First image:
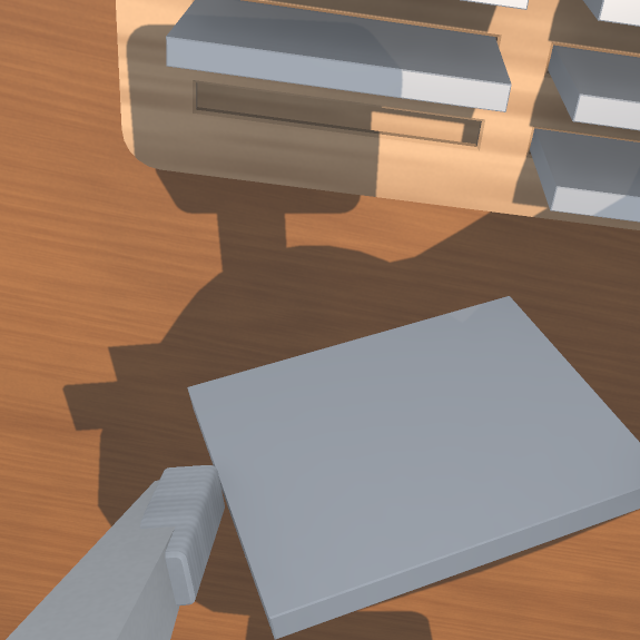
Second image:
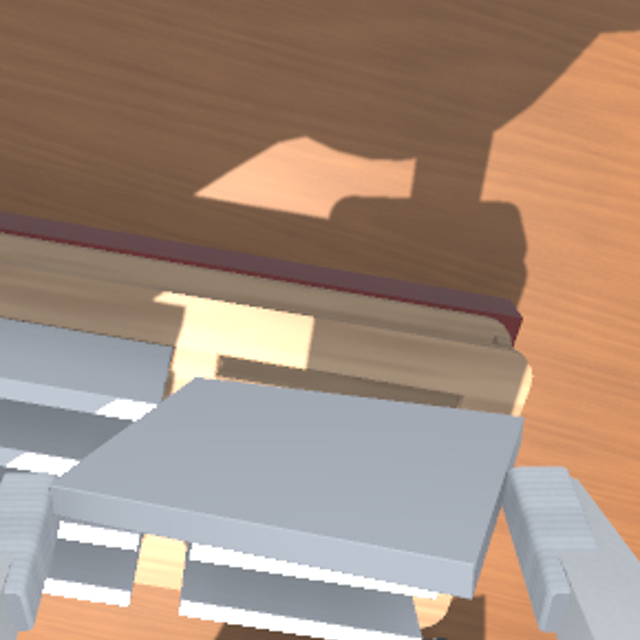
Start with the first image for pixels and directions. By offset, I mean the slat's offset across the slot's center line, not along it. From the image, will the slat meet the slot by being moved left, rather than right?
Yes
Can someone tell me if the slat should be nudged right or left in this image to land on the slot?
It should be nudged left.
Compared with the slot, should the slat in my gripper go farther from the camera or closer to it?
It should go closer to the camera.
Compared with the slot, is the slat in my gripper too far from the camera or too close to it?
It's too far from the camera.
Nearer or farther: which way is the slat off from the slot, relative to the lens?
Farther
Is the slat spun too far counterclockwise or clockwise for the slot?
Counterclockwise
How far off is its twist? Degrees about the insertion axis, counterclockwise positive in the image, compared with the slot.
+12.1
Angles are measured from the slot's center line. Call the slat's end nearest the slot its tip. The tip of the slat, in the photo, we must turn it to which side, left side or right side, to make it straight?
right
